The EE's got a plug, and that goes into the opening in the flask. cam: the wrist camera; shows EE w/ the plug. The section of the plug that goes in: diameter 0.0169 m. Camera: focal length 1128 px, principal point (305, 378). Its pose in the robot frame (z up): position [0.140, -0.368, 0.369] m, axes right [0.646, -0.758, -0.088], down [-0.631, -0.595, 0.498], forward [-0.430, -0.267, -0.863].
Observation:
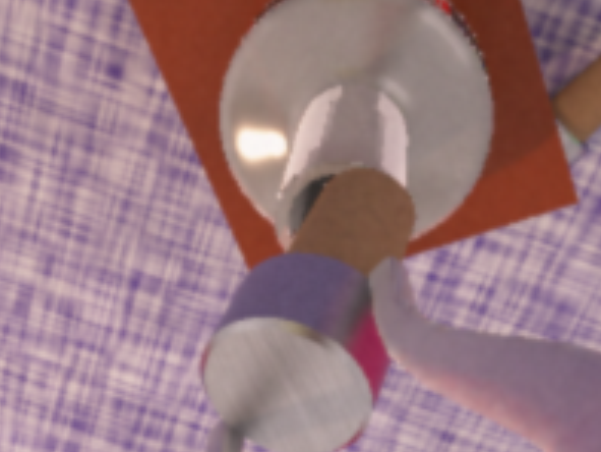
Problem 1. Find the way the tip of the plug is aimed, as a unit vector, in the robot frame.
[0.28, -0.03, -0.96]

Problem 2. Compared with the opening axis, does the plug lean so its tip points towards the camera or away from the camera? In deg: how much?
Towards, 12°

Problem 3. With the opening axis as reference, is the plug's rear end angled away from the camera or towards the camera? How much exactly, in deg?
Away, 12°

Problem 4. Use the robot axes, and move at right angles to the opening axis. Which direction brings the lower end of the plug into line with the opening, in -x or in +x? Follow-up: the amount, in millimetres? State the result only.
-x, 7.7 mm

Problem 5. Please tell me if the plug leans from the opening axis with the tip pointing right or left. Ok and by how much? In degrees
Right, 10°

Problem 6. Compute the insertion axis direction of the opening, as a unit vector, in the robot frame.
[0.00, 0.00, -1.00]

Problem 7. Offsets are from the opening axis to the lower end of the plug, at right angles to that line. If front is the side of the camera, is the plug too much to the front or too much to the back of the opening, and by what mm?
Too much to the front, 6.3 mm.

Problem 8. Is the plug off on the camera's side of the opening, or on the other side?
the camera's side
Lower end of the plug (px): (367, 210)
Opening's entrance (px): (338, 223)
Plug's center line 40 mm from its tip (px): (294, 369)
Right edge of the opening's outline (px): (389, 229)
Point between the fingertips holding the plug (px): (305, 351)
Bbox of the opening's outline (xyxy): [287, 174, 389, 269]
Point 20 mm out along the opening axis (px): (330, 272)
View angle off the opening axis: 22°
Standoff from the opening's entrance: 8.7 mm
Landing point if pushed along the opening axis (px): (369, 191)
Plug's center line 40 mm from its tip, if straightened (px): (355, 326)
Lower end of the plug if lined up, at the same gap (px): (335, 243)
